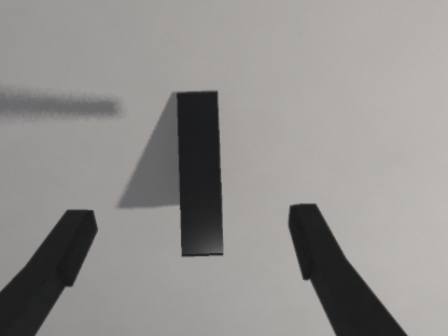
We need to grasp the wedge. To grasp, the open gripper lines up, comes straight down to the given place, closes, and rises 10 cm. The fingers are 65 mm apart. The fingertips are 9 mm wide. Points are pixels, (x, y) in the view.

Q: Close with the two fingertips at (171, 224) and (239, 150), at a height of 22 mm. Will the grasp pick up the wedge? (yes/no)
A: no
